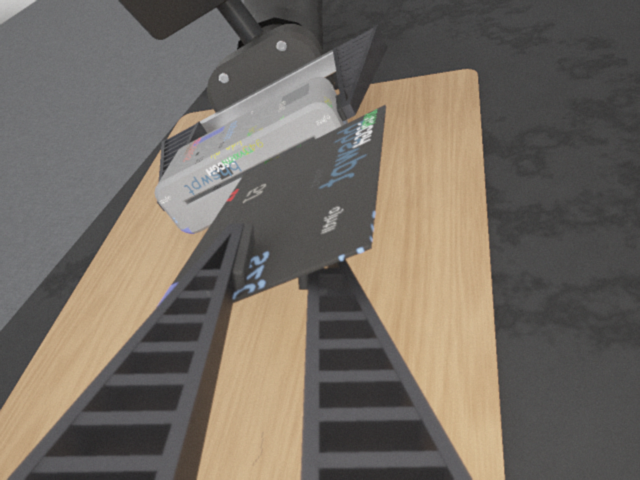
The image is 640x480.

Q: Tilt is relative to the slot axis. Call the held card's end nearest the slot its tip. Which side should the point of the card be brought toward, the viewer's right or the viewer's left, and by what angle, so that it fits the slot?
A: The viewer's left, 8°

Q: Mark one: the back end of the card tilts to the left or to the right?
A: left

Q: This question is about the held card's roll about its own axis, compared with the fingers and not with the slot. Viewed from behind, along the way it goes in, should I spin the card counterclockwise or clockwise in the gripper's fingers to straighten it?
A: clockwise

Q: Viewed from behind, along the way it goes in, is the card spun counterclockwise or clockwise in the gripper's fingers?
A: counterclockwise

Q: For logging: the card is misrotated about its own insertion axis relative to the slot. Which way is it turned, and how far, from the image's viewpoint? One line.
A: counterclockwise 2 degrees

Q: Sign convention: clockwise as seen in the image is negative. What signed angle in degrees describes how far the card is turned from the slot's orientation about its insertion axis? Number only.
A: 2

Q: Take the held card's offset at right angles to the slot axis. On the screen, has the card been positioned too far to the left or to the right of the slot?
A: It has been positioned too far to the right.

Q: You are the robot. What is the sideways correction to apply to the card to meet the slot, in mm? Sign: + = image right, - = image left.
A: -19.6 mm

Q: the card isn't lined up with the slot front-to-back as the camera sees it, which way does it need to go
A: back, away from the camera

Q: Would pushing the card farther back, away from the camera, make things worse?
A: No

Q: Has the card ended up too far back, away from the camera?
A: No
